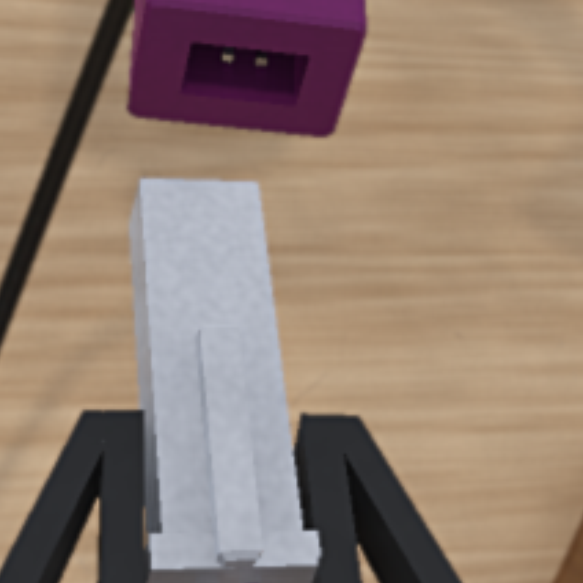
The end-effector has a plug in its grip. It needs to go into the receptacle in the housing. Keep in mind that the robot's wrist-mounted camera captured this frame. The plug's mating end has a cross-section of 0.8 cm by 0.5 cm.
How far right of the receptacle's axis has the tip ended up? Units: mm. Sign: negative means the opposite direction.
-3
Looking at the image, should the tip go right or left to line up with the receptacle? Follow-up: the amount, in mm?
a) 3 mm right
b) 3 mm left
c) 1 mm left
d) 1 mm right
a
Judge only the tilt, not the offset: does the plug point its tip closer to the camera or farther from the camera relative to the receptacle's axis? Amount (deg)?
closer, 0.6°
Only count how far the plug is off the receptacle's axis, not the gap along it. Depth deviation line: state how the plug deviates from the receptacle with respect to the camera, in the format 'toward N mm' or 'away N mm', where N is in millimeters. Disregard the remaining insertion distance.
away 1 mm
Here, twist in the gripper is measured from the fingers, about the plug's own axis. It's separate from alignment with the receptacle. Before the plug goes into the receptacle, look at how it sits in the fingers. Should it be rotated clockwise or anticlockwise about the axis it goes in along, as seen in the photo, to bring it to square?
It should be rotated anticlockwise.
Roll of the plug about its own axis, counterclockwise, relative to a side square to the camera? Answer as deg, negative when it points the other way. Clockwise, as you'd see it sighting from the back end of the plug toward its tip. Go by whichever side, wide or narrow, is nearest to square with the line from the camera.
-12.8
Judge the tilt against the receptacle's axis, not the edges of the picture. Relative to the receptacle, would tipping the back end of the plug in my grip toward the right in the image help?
No
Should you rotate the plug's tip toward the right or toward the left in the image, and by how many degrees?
Toward the right, 5.7°
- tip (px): (192,200)
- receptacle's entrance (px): (244,75)
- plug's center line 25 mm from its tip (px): (225,553)
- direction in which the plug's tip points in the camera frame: [-0.13, -0.71, 0.69]
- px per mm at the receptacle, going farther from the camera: 9.4
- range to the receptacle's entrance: 11.3 cm
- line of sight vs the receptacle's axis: 47.8°
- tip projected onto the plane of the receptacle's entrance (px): (196,87)
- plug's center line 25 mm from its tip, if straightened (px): (181,553)
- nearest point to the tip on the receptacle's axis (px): (244,187)
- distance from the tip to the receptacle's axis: 4 mm
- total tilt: 5.7°
